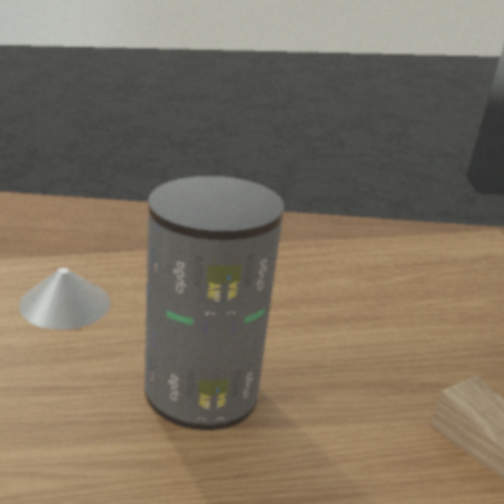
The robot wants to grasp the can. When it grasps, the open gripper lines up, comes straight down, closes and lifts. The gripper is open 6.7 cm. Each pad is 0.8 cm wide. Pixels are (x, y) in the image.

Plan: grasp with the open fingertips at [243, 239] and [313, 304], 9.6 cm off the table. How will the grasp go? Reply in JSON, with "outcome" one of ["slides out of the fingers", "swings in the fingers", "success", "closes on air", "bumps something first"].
{"outcome": "bumps something first"}
